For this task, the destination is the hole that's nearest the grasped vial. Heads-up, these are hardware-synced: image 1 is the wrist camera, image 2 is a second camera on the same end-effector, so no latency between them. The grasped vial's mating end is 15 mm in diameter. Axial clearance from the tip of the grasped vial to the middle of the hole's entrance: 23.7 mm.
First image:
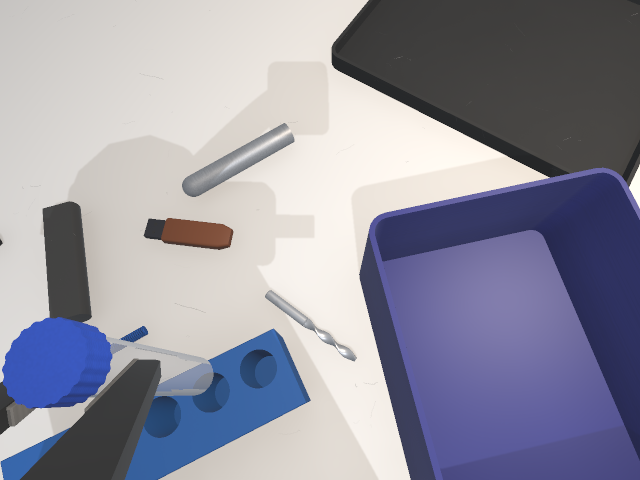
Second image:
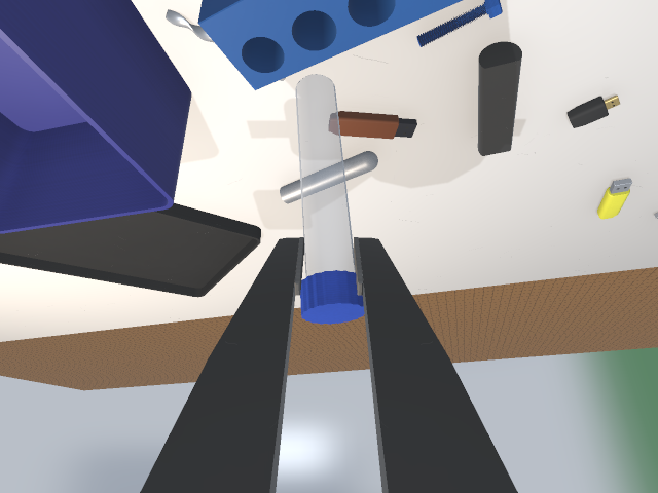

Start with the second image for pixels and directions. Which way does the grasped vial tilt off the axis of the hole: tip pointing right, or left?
left
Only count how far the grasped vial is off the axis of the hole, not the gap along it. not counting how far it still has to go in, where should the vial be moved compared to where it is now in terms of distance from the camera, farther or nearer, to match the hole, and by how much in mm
nearer, 6.4 mm
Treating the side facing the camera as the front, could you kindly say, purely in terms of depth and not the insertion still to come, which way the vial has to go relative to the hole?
Toward the front
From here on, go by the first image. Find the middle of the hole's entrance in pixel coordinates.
(210, 392)
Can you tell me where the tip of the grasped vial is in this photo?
(196, 375)
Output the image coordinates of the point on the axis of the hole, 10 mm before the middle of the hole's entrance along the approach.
(204, 392)
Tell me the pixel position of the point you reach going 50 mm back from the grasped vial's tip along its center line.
(135, 370)
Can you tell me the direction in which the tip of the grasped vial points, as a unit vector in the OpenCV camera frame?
[0.09, 0.34, 0.94]
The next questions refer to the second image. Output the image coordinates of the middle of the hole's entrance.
(314, 31)
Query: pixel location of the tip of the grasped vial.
(315, 88)
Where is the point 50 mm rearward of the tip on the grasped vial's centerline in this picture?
(324, 199)
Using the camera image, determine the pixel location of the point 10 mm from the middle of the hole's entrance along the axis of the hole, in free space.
(314, 49)
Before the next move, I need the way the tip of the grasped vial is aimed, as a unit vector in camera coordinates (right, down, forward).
[-0.08, -0.89, 0.45]
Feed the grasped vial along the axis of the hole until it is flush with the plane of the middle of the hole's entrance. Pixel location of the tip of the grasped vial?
(314, 46)
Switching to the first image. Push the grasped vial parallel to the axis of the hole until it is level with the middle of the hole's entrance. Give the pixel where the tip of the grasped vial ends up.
(212, 377)
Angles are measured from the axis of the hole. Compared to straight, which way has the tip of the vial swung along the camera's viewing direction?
Toward the camera
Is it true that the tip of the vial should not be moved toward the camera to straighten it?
Yes
